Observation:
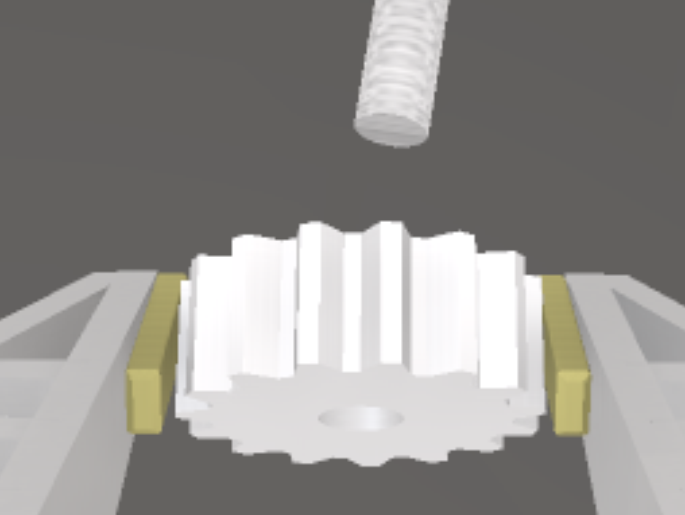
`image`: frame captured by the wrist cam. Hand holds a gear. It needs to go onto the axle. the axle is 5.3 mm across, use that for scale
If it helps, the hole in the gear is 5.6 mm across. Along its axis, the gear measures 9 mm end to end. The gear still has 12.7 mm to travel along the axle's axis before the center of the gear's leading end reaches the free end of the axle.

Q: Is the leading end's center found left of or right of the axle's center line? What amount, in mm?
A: 0.2 mm left
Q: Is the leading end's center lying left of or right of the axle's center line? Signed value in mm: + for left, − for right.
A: 0.2
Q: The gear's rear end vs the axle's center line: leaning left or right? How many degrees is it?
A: 8 degrees right
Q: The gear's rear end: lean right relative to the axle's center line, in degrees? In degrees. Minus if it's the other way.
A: 8
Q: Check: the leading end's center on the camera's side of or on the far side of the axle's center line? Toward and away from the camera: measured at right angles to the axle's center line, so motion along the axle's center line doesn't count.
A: camera's side
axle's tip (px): [391, 130]
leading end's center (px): [362, 288]
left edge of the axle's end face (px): [354, 124]
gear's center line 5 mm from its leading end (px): [361, 359]
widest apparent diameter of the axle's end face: 75 px
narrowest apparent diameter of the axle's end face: 31 px
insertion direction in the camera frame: [0.14, -0.92, 0.37]
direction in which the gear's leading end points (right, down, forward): [0.00, -0.93, 0.37]
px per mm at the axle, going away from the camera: 5.9
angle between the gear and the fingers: 50 degrees
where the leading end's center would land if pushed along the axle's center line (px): [389, 119]
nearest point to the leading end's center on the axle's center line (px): [364, 297]
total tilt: 8 degrees
